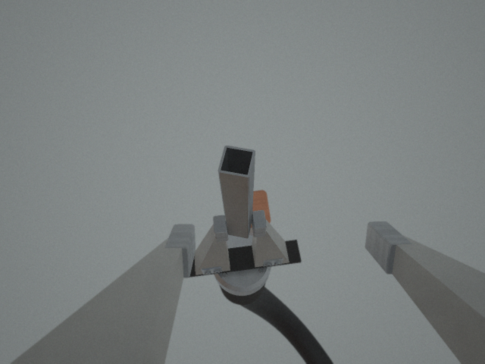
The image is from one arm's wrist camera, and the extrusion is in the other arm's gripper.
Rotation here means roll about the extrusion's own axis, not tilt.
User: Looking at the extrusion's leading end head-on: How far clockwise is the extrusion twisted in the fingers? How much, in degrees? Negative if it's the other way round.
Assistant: 19.1
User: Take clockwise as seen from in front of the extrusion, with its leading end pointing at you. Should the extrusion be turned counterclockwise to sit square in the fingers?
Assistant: Yes
